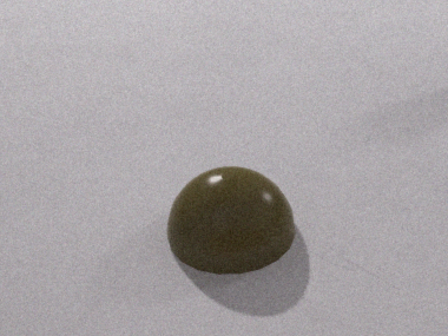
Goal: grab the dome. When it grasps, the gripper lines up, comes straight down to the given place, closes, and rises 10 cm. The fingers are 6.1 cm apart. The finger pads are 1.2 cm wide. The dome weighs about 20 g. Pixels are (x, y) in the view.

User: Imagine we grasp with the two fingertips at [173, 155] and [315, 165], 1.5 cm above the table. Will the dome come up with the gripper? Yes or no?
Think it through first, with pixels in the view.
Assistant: Way in: clear.
Between the pads: nothing. They close 0.3 cm to the side of it.
Answer: No
